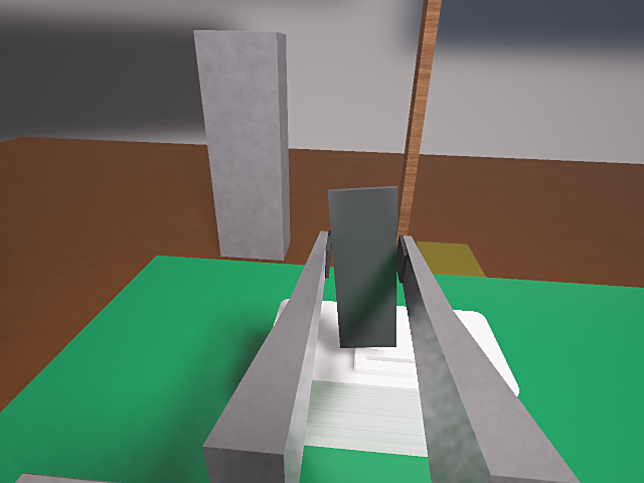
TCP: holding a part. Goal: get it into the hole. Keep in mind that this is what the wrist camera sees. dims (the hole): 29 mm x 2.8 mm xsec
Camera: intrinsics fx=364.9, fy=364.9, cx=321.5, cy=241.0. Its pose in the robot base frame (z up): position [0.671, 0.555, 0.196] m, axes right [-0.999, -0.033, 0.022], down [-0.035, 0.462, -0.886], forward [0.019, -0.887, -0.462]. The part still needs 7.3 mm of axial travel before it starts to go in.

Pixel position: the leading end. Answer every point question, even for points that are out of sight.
(368, 346)

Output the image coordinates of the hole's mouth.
(394, 359)

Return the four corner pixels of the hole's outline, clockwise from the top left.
(365, 355), (422, 360), (423, 364), (365, 359)

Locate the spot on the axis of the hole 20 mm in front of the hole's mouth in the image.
(398, 329)

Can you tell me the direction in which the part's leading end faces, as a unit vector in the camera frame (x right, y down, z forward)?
[0.08, 0.90, 0.43]

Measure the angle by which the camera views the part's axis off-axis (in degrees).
48°

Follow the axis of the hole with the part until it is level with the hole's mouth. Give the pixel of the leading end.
(366, 357)

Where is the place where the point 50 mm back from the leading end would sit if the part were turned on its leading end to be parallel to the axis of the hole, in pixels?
(377, 262)

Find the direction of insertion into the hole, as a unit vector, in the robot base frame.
[0.00, 0.00, -1.00]

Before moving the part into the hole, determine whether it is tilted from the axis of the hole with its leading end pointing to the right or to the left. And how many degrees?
Right, 6°

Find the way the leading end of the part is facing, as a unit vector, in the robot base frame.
[-0.11, 0.03, -0.99]

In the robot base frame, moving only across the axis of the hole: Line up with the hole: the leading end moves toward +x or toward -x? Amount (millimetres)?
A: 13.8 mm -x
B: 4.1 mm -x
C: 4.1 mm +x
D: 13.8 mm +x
A

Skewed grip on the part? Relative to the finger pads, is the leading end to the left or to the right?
Right

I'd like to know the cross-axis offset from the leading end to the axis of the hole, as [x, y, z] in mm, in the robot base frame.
[-13.8, 1.0, 0.0]

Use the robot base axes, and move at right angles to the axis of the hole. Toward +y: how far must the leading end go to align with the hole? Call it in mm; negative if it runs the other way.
1.0
